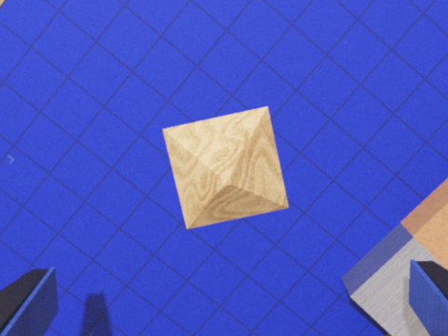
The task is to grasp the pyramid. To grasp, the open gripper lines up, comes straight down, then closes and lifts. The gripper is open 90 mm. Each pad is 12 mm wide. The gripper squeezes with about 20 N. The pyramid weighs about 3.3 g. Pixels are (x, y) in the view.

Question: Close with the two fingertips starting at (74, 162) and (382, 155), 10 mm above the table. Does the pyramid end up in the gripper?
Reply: No.
